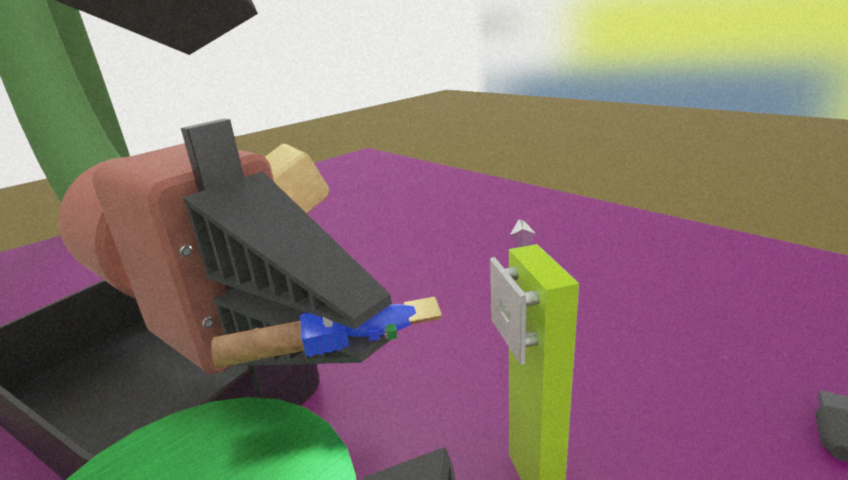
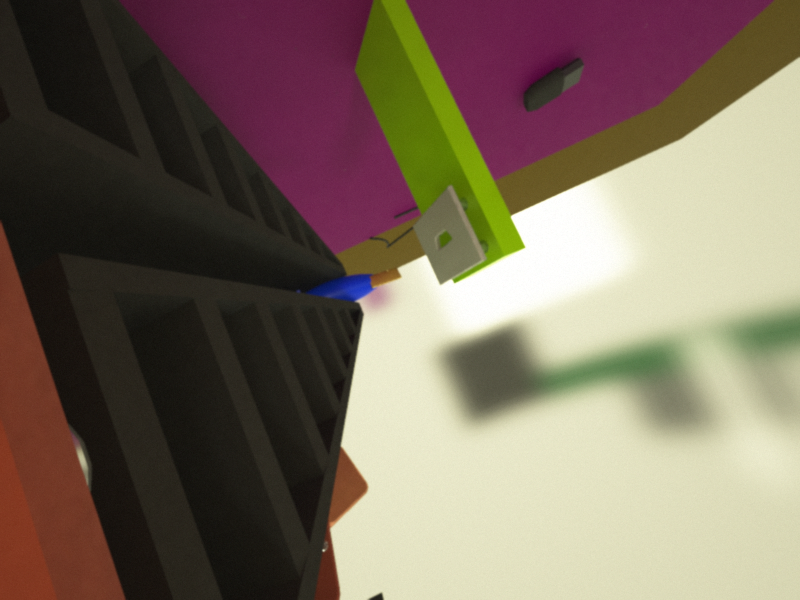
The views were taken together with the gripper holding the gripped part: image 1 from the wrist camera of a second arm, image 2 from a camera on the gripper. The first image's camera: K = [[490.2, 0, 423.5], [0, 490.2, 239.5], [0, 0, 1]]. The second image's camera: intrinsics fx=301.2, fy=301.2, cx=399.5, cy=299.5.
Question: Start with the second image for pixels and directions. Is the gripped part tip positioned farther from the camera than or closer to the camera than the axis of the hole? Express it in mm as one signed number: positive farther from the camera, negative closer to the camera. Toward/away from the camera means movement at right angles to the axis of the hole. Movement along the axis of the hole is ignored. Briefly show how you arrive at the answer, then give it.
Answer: The second image: tip at [394, 273], hole at [442, 239]
The first image: tip at [438, 309], hole at [504, 311]
Let g be the gap along the axis, d the offset away from the second image's camera, and s the offset downward in the second image
s ≈ 6.5 mm
In the second image it looks 18.9 mm out along the axis: 0.79 g + 0.62 d - 0.02 s = 18.9
In the first image it looks 22.7 mm out along the axis: 0.95 g - 0.2 d - 0.23 s = 22.7
Solving: g = 25.2 mm, d = -1.4 mm
Answer: -1.4
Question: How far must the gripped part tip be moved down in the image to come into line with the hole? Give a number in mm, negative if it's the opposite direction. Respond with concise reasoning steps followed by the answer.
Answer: Tip at [394, 273], hole at [442, 239]
Gap along the axis ≈ 25.1 mm
Pushed straight in, it lands at [449, 255]
Its miss has a component of 17.0 px down in the image
Scale that way ≈ 2.61 px/mm
Offset = 17.0 / 2.61 = 6.5 mm
Answer: -6.5
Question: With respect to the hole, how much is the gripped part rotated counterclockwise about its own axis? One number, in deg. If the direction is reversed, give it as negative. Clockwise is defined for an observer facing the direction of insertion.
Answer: -13
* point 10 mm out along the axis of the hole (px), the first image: [478, 316]
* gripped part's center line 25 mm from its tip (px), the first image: [368, 322]
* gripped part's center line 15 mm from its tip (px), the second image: [355, 287]
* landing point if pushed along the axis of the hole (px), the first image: [504, 296]
